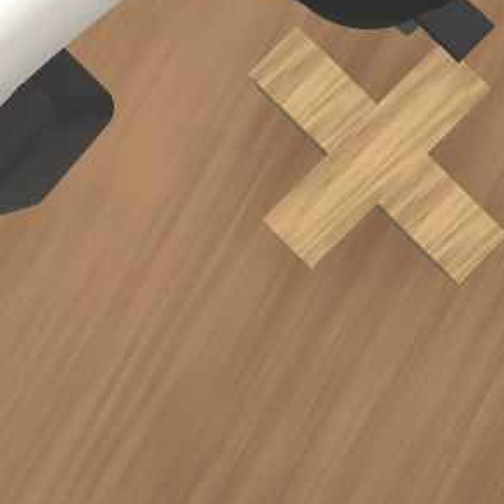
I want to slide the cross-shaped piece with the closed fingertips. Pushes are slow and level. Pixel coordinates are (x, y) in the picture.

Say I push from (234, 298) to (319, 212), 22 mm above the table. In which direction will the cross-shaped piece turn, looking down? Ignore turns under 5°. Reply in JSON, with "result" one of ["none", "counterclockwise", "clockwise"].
{"result": "none"}
